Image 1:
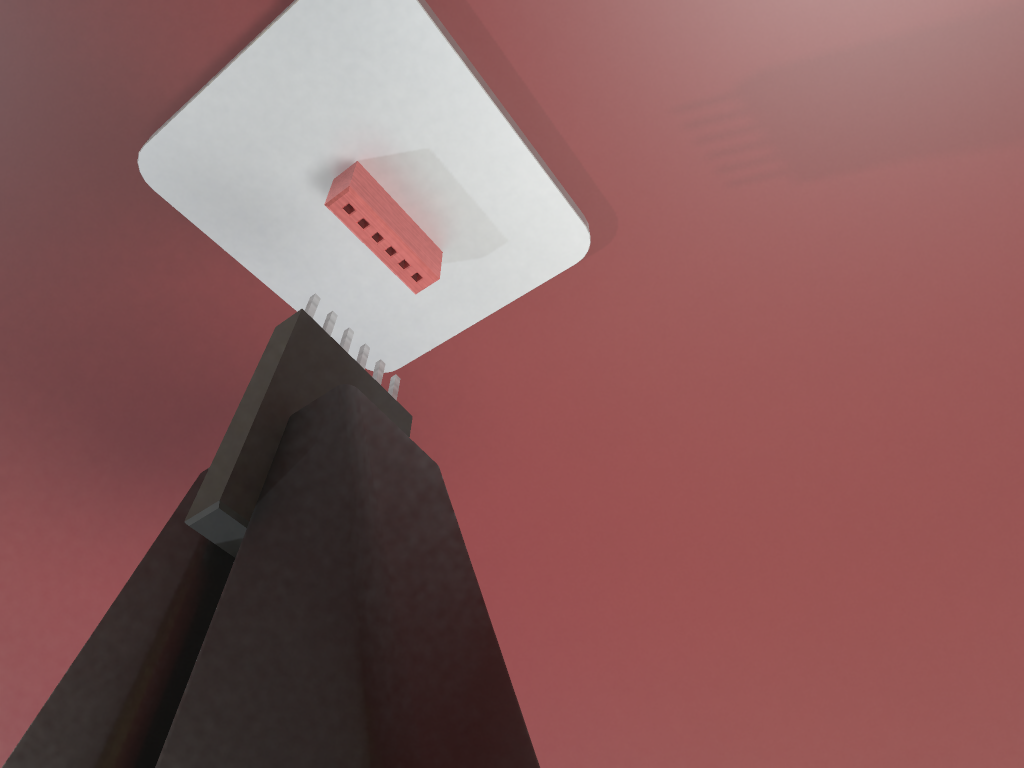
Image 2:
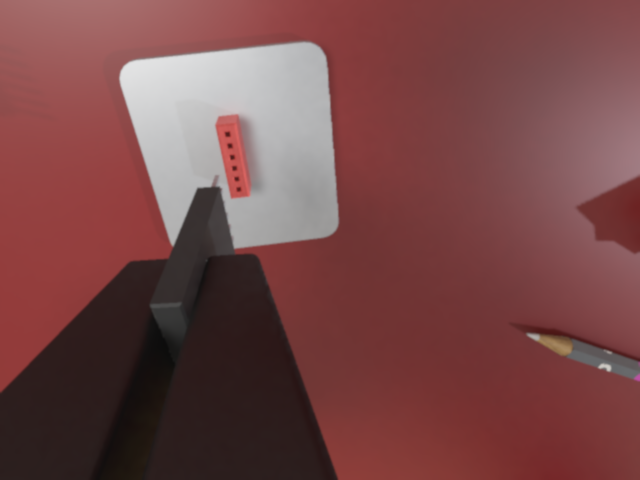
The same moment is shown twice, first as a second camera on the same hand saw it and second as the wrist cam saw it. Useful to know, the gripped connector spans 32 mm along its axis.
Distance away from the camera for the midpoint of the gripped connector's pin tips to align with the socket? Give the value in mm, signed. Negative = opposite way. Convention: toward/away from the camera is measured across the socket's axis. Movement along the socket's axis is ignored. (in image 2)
-0.8
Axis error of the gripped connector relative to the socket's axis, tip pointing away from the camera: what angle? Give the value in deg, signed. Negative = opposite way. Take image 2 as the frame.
-6.6
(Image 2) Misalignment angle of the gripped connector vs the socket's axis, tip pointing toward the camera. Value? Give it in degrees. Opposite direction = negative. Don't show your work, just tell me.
6.6
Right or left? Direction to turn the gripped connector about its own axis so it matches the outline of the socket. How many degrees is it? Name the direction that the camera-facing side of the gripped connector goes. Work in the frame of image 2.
Left, 1.1°
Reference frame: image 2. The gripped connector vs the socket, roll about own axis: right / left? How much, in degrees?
Right, 1.1°
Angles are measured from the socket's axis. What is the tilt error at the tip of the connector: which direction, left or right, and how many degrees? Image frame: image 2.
Right, 2.3°
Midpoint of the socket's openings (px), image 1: (384, 245)
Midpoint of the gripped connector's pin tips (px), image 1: (357, 339)
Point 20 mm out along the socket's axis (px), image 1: (361, 345)
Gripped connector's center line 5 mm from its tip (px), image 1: (349, 366)
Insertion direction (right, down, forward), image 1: [-0.01, -0.69, 0.73]
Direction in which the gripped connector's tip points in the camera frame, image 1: [-0.02, -0.59, 0.80]
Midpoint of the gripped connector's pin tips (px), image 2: (225, 208)
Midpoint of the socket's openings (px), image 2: (233, 163)
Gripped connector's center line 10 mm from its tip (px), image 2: (215, 242)
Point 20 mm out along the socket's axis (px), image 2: (224, 205)
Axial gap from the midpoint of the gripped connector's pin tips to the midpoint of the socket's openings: 19.8 mm
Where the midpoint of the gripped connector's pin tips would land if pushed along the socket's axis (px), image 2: (233, 166)
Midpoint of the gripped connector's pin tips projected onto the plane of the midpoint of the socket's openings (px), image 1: (380, 240)
